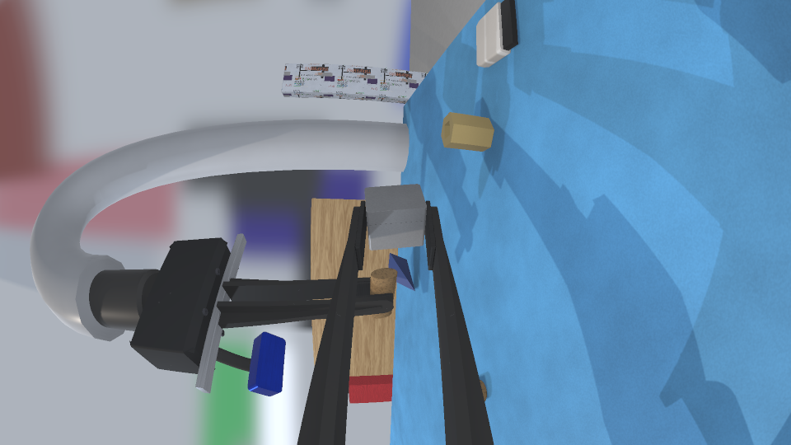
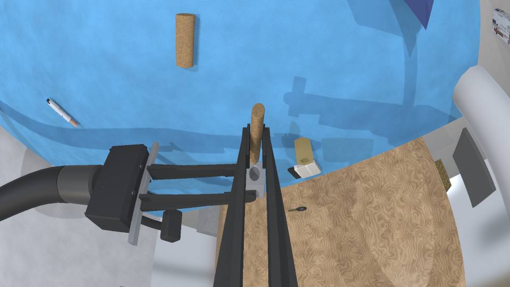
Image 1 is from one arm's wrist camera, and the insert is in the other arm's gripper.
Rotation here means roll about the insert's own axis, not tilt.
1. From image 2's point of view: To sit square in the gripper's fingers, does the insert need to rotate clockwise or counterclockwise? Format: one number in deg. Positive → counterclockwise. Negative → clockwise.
7

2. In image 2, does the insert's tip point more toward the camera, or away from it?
Away

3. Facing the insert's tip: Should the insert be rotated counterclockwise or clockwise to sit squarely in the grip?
Clockwise

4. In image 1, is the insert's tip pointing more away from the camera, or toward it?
Toward
